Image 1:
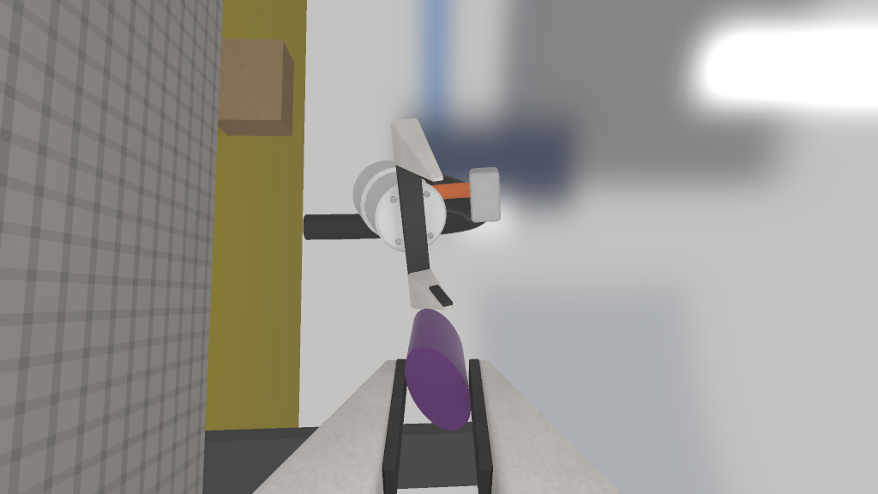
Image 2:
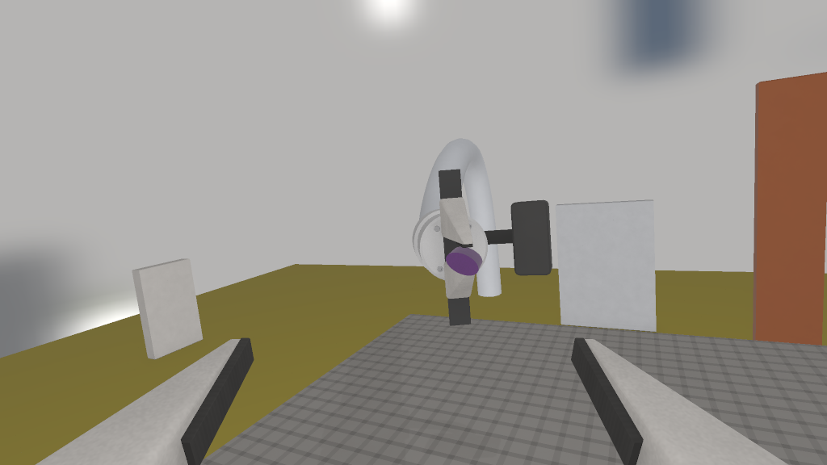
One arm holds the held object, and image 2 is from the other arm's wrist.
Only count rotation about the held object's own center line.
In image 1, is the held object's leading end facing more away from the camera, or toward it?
away

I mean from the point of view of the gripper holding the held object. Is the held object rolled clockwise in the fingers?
no

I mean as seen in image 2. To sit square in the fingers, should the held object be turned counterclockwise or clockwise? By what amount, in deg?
28° counterclockwise
